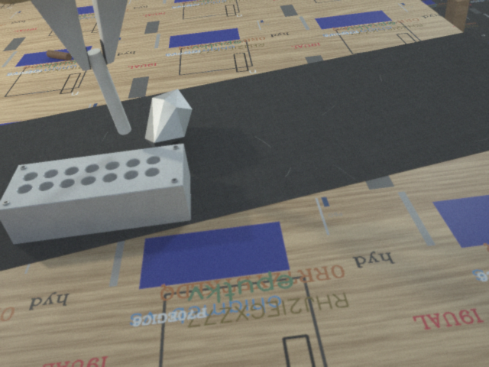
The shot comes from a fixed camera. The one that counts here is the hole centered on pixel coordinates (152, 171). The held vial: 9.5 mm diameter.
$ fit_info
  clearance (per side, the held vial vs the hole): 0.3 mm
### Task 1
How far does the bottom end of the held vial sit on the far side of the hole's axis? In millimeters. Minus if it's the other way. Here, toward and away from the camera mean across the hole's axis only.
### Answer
41.7
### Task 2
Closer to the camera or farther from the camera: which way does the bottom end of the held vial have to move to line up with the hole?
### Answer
Closer
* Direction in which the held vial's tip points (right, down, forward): [0.16, 0.74, 0.65]
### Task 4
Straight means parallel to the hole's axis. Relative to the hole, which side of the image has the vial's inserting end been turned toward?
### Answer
Right
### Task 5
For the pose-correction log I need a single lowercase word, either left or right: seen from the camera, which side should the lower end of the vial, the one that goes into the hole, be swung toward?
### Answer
left
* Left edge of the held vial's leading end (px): (119, 133)
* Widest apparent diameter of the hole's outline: 15 px
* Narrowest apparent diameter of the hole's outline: 8 px
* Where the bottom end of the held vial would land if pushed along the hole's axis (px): (129, 145)
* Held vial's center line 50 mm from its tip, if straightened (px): (106, 65)
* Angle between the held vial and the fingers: 17°
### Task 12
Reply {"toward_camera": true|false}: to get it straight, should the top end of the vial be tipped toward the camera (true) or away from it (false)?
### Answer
{"toward_camera": false}
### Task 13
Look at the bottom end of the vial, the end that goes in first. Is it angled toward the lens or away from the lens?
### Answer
away
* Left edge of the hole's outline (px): (144, 173)
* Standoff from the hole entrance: 12.0 mm
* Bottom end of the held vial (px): (125, 131)
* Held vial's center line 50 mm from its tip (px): (100, 68)
